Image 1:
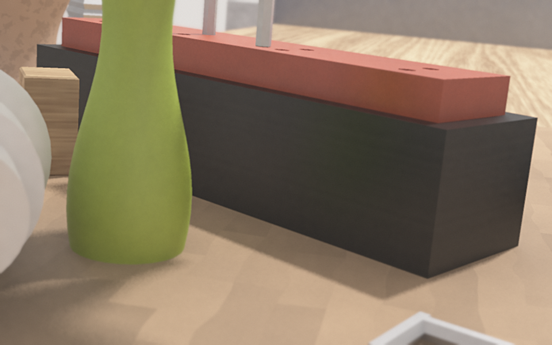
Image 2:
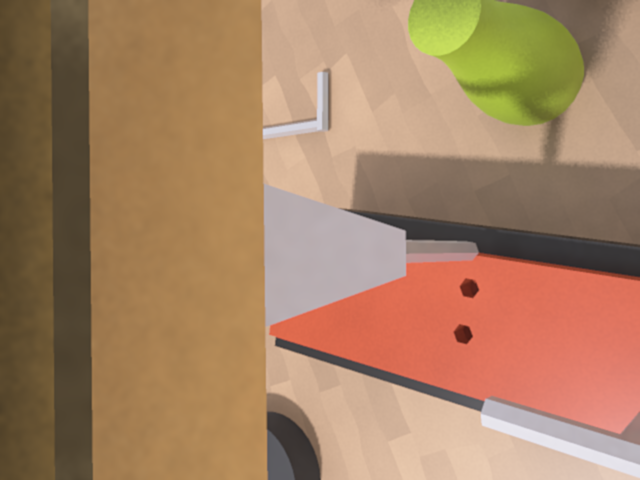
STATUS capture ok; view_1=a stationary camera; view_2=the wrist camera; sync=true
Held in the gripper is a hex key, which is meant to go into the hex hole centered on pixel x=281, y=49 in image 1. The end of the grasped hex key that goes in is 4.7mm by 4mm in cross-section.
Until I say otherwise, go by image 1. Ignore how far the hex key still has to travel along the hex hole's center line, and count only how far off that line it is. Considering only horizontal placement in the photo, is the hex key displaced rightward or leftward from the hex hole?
It's displaced leftward.

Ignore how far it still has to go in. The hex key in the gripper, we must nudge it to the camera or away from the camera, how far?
Away from the camera, 6.9 mm.

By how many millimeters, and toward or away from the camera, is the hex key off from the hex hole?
6.9 mm toward the camera.

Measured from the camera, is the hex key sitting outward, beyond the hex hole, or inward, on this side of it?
Inward
